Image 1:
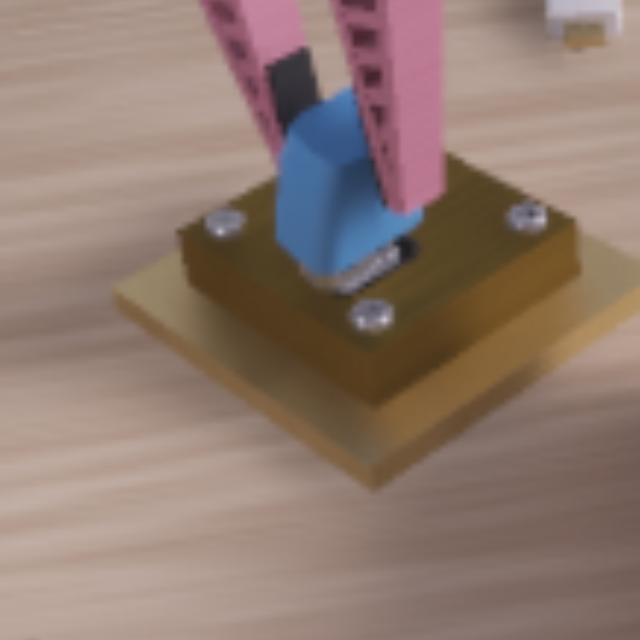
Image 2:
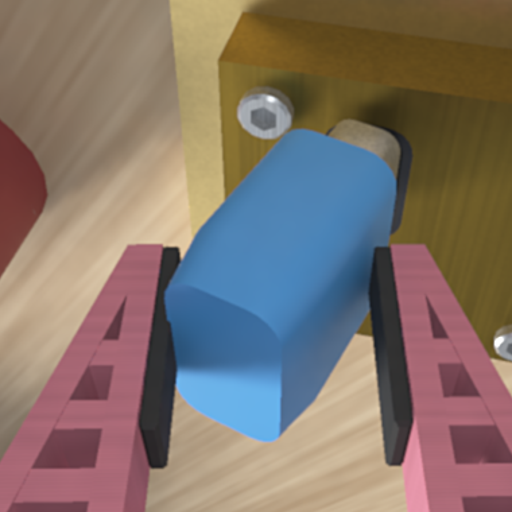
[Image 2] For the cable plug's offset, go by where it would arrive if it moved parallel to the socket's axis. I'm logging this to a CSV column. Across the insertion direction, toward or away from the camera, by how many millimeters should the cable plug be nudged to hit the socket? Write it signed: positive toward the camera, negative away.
-3.2

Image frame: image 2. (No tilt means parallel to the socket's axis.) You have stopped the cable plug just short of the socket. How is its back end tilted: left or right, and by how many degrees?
Left, 16°

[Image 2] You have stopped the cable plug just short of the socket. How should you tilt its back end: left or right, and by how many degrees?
Right, 16°

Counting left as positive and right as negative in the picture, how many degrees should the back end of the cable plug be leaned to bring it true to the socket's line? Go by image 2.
-16°
